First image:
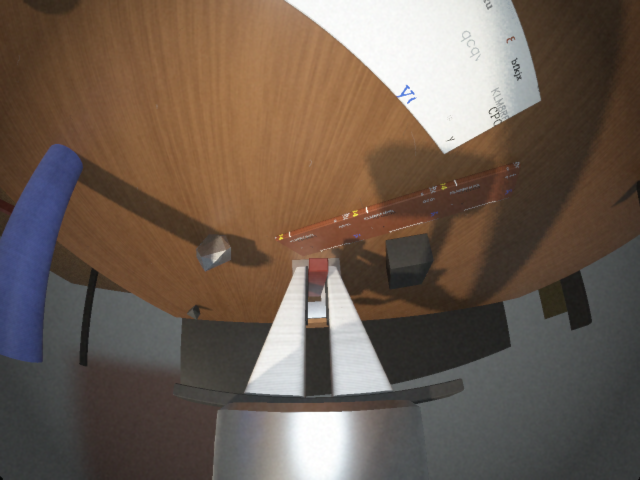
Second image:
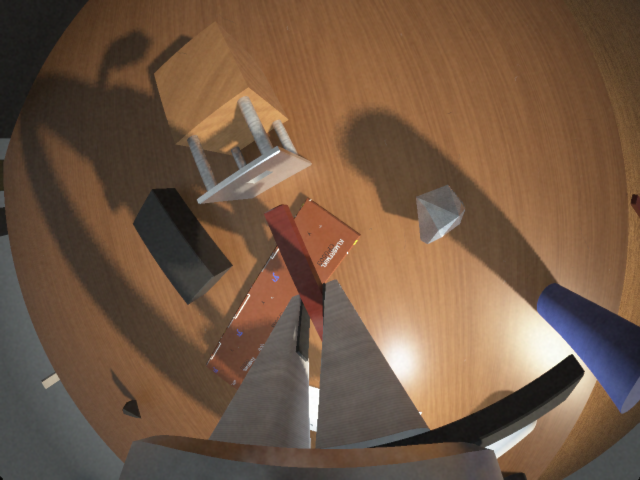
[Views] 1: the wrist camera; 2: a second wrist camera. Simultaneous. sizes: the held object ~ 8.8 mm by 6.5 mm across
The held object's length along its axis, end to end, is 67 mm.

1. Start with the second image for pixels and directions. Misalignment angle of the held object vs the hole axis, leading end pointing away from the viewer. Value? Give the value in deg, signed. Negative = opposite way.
2

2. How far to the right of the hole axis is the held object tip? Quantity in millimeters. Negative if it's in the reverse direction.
0.1
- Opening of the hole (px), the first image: (314, 296)
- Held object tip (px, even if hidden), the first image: (314, 291)
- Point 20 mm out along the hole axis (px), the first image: (314, 290)
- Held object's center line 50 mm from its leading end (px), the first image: (317, 274)
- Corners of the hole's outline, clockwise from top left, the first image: (307, 292), (320, 291), (321, 301), (308, 302)
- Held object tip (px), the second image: (275, 208)
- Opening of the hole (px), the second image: (260, 177)
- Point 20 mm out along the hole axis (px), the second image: (281, 220)
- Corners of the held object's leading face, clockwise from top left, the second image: (264, 212), (281, 204), (285, 204), (269, 212)
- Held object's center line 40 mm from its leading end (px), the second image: (314, 297)
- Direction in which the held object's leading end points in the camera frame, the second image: [-0.40, -0.92, -0.03]
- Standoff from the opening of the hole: 14.4 mm
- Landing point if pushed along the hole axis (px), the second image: (260, 177)
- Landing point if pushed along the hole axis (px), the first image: (314, 296)
